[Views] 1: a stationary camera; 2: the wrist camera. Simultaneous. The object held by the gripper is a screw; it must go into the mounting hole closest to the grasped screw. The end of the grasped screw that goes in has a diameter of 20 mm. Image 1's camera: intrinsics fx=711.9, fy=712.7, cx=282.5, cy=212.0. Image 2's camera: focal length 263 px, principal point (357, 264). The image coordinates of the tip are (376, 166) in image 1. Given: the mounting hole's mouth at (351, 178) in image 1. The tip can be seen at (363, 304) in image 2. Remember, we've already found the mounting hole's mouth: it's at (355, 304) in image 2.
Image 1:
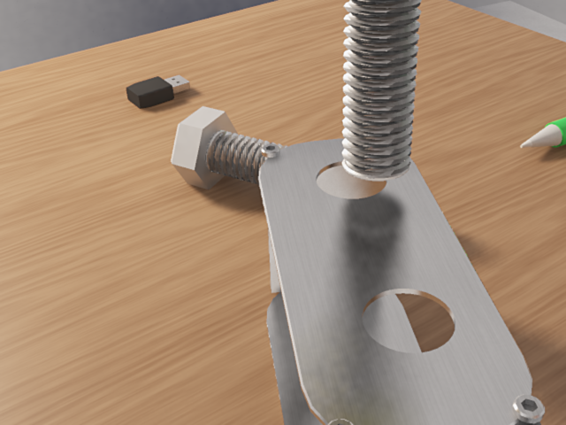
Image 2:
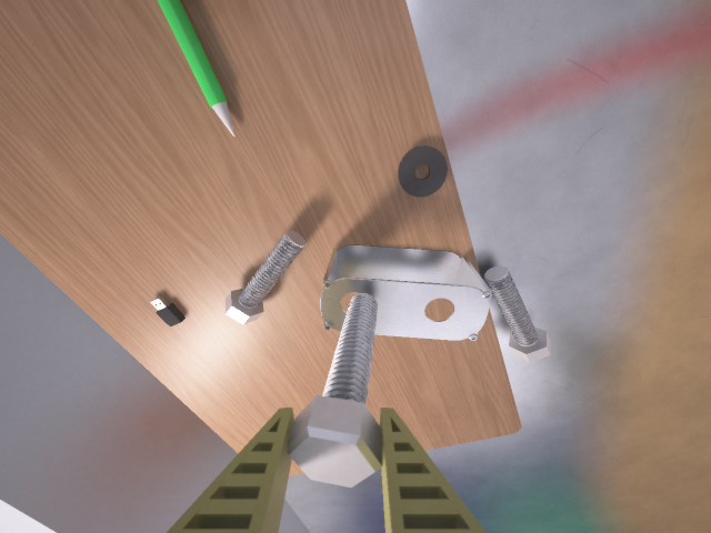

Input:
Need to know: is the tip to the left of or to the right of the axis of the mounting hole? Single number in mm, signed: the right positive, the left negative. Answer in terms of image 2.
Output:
6.3

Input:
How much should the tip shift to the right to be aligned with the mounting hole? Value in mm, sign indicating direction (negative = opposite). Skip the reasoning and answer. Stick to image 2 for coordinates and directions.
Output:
-6.3

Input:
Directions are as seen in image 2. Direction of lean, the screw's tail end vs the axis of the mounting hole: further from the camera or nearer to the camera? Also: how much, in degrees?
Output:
Nearer, 1°

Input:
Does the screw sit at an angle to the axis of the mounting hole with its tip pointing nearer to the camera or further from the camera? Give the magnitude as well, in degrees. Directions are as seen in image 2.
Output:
Further, 1°

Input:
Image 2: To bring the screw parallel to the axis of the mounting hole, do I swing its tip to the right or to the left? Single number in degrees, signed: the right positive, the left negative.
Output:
-5

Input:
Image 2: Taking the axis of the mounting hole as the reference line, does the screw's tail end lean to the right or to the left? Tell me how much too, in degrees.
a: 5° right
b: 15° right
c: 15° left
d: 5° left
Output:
d

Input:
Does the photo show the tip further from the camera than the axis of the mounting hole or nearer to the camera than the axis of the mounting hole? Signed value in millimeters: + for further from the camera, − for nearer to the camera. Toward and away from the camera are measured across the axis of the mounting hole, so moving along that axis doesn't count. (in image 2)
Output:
-5.7

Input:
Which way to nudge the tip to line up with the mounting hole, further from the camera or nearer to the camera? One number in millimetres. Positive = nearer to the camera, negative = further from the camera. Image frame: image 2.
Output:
-5.7

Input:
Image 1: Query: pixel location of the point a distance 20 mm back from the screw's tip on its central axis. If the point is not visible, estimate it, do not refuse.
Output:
(378, 100)

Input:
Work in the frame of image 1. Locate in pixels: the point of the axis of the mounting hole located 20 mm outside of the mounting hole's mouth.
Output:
(353, 119)

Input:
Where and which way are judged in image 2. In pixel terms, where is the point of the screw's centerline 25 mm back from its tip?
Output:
(359, 328)

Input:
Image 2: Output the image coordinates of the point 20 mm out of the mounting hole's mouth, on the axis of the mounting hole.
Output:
(353, 322)

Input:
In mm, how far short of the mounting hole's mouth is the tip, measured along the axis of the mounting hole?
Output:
7.6 mm

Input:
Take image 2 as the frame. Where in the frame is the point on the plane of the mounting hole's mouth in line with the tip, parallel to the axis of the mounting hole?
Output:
(364, 298)

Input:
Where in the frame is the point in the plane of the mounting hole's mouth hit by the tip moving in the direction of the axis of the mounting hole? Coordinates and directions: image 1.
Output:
(374, 188)

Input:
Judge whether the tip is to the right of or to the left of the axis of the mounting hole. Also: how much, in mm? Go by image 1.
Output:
Right, 7.0 mm

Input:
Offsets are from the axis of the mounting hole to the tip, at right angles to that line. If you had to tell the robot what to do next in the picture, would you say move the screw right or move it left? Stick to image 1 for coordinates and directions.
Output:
I'd say move it left.
